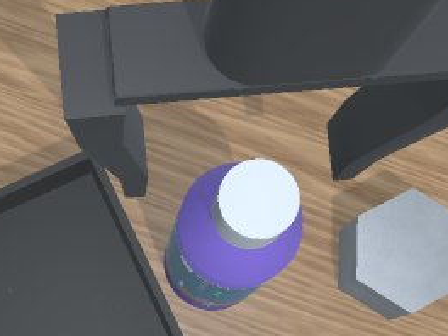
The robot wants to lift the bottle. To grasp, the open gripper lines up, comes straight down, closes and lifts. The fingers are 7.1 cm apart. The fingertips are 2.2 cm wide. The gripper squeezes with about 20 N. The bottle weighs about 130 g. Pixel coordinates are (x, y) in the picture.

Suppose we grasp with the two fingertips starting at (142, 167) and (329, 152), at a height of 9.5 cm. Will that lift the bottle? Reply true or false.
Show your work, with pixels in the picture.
Way in: clear.
The fingers overlap it by 2.6 cm from their tips.
They meet a corner or a slope.
That's too steep for friction to hold.
Answer: false
